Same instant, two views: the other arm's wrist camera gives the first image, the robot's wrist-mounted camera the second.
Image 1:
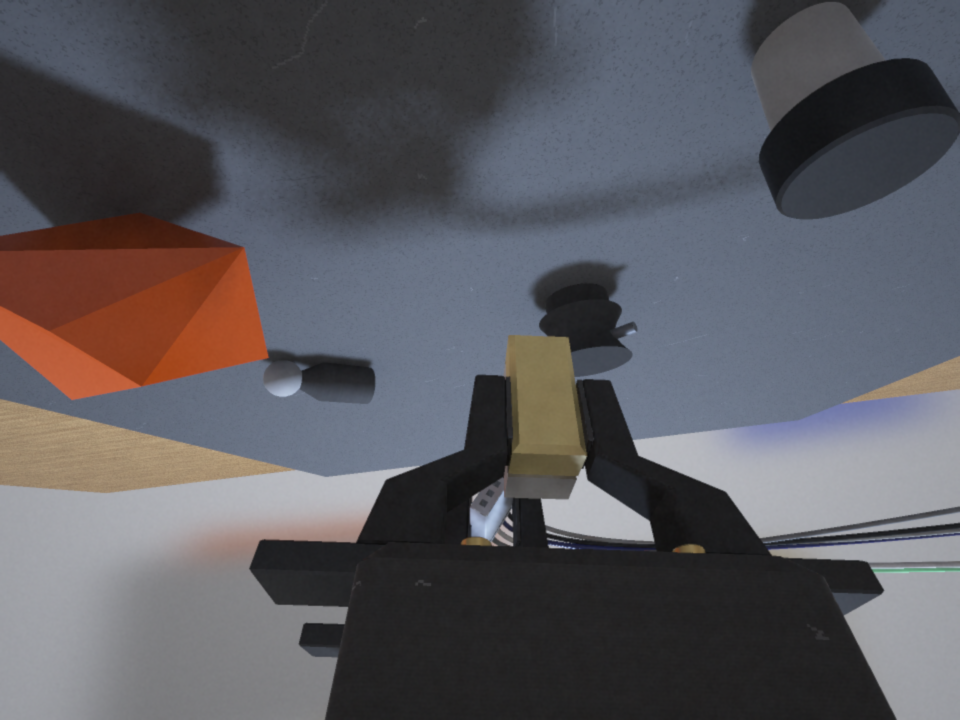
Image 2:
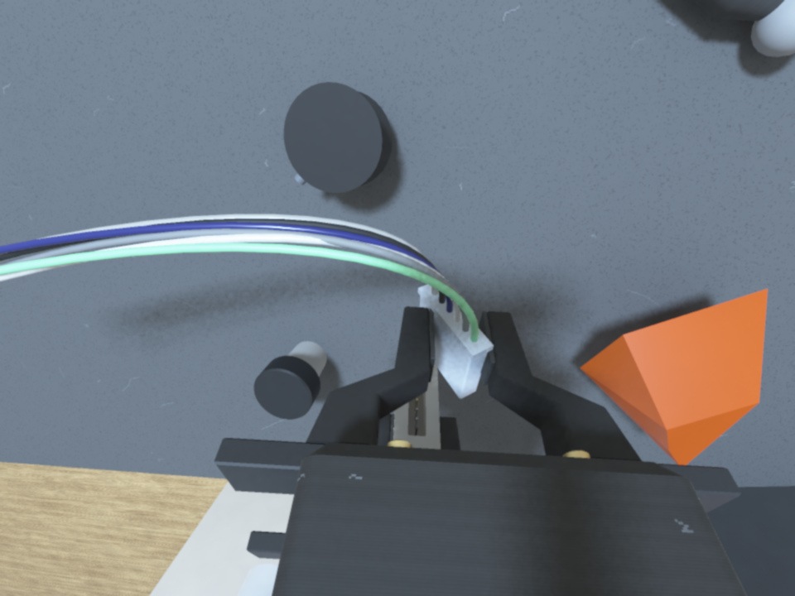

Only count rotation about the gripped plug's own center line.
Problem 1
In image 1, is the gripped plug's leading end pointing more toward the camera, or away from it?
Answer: Toward
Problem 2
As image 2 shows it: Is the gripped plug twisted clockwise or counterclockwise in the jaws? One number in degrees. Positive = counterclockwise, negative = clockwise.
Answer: 31.0
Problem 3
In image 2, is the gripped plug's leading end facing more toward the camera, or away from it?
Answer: Away
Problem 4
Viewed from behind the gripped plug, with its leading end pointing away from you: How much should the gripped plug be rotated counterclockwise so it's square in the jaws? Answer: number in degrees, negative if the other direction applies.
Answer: -31.0
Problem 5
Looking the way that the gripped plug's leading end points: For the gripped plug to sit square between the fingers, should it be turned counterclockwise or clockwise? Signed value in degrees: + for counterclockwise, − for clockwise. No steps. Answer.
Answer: -31.0
